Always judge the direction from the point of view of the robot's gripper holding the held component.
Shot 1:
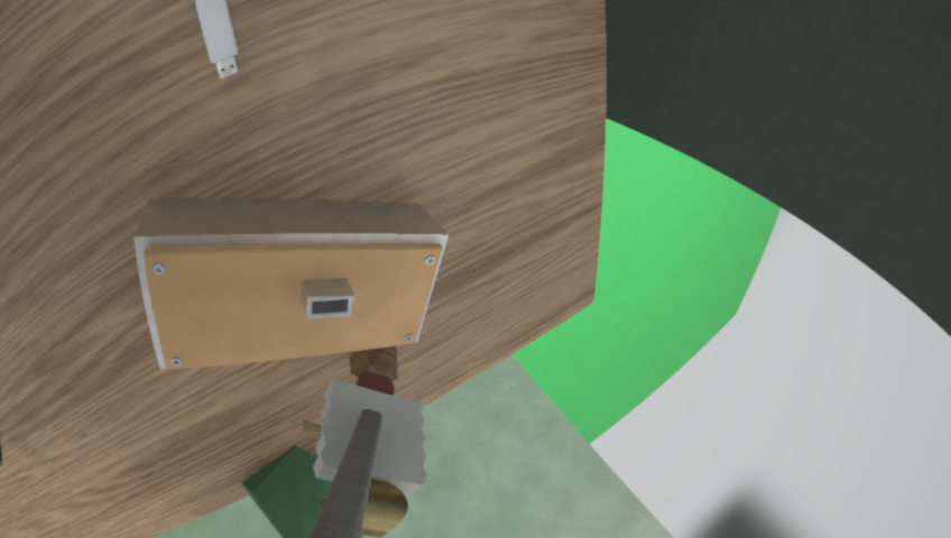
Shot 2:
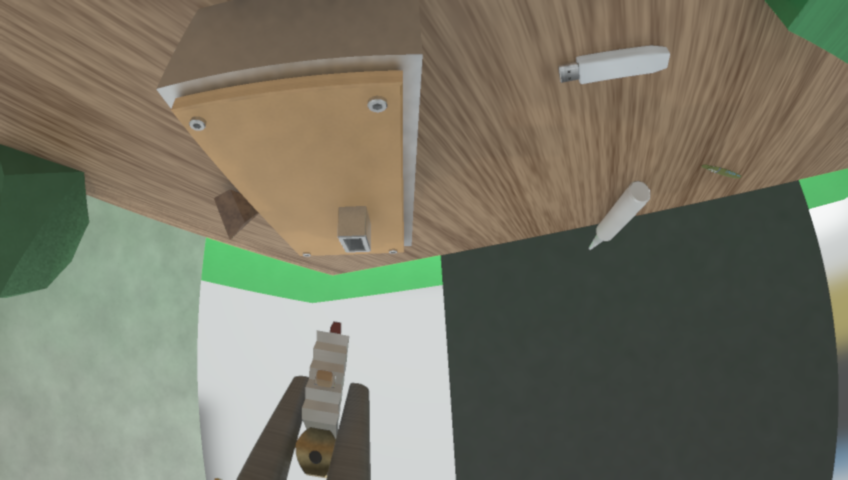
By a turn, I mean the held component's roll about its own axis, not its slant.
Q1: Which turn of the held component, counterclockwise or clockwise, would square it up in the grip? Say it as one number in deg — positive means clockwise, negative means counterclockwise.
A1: -15.6

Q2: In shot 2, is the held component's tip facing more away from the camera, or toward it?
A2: away
